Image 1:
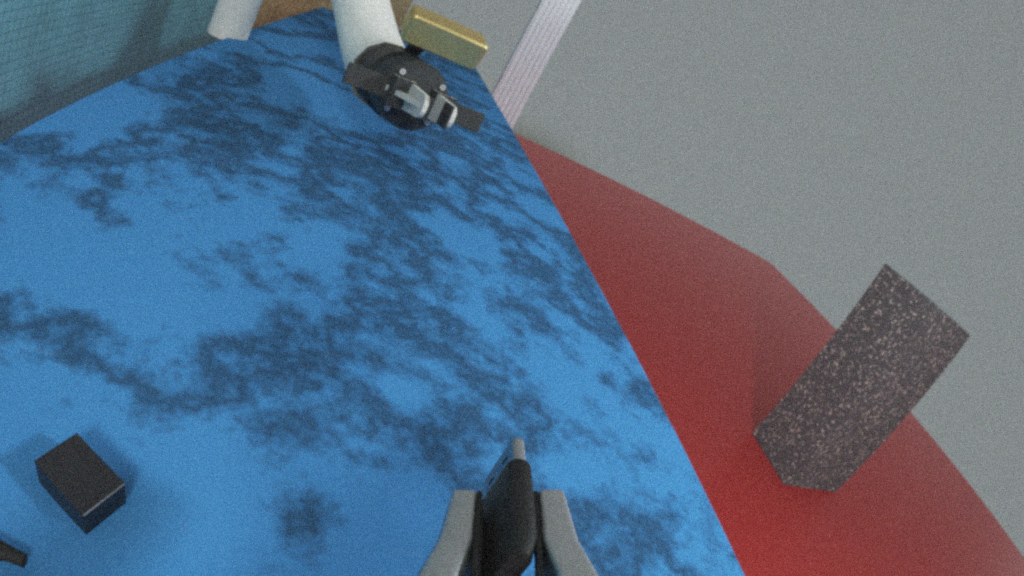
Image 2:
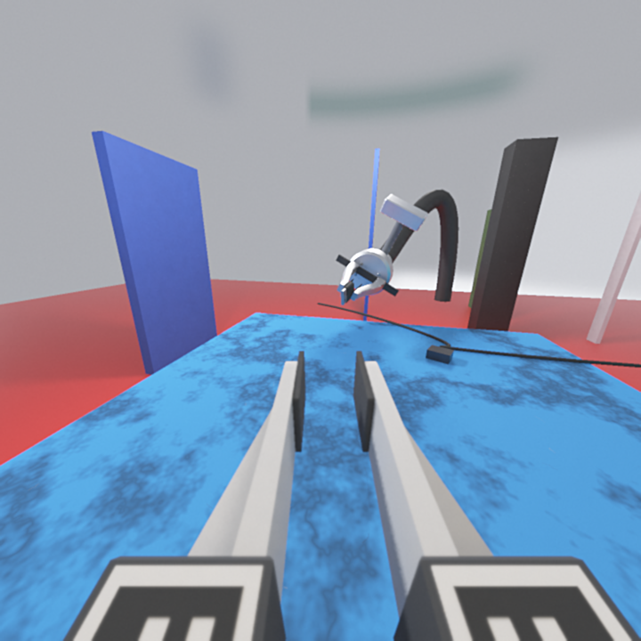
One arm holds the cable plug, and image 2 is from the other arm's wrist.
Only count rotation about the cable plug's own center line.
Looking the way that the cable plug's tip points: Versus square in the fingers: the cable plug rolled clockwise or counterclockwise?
clockwise

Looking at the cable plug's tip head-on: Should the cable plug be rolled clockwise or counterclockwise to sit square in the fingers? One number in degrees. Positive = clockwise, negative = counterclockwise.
28

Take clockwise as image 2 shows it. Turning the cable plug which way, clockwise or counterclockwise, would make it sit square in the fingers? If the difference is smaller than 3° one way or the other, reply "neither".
clockwise

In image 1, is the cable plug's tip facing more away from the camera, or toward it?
away
